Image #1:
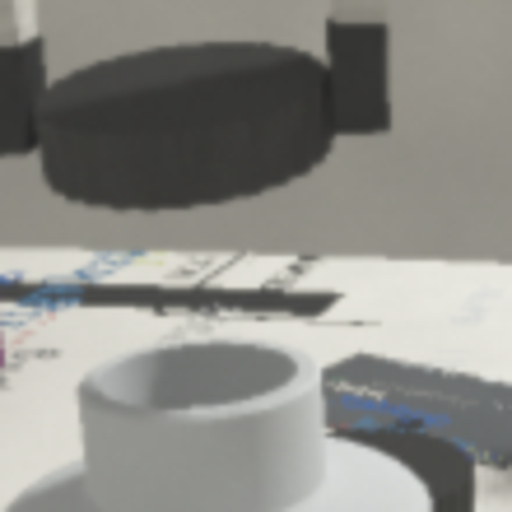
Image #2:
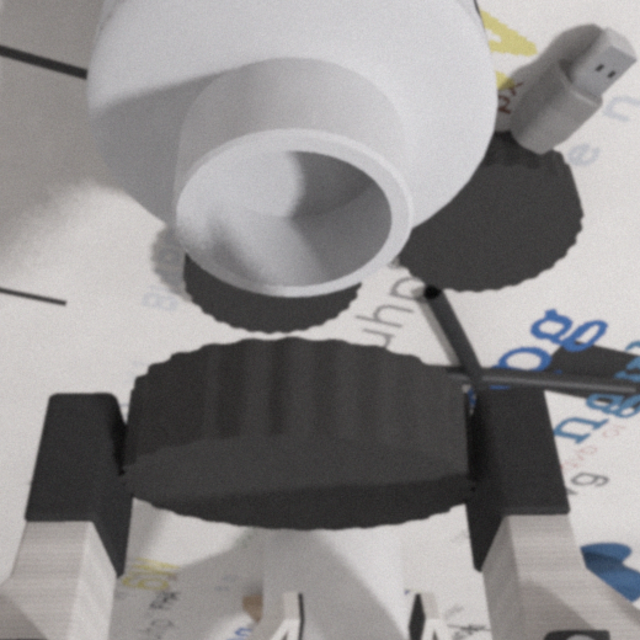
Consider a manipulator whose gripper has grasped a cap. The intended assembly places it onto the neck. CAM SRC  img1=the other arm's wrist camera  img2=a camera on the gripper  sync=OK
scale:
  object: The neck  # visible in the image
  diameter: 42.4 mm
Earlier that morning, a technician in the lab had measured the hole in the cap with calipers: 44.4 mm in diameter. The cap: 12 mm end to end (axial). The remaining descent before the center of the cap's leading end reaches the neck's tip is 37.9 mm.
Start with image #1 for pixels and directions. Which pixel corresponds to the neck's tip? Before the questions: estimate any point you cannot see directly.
[198, 373]
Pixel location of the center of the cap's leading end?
[188, 153]
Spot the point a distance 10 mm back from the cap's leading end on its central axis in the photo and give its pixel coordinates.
[181, 97]
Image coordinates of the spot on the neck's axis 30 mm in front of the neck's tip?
[185, 202]
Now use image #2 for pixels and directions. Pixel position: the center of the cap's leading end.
[300, 407]
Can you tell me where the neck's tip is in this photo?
[293, 224]
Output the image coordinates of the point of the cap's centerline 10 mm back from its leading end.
[298, 475]
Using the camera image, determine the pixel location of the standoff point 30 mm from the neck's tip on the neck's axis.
[293, 368]
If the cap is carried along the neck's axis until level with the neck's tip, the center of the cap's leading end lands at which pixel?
[298, 218]
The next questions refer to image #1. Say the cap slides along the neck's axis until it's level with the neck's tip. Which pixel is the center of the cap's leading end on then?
[204, 370]
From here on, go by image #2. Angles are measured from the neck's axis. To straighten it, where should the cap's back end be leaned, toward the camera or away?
It should be leaned toward the camera.
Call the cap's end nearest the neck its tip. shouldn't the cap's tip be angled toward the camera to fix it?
no
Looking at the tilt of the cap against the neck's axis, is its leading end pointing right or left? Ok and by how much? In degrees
right, 2 deg
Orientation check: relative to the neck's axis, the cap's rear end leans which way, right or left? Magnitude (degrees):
left, 2 deg
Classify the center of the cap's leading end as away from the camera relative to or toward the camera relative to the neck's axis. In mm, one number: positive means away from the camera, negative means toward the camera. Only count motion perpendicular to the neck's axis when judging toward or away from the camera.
-1.8
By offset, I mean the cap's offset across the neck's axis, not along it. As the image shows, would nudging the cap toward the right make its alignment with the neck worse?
Yes
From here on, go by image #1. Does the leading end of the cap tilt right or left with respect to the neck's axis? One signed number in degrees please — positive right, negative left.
3
